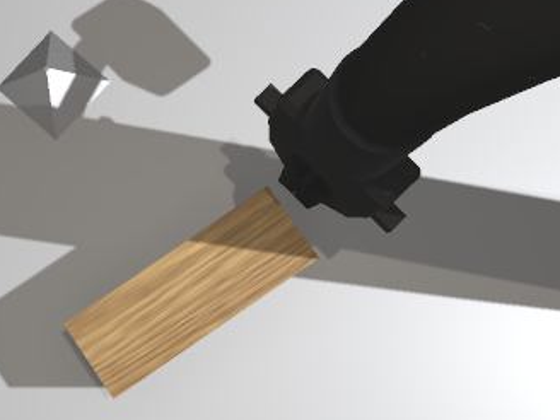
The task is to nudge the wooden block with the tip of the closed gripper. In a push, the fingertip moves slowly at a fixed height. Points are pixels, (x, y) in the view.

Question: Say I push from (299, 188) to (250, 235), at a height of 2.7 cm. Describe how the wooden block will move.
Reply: It slides along with almost no turn.
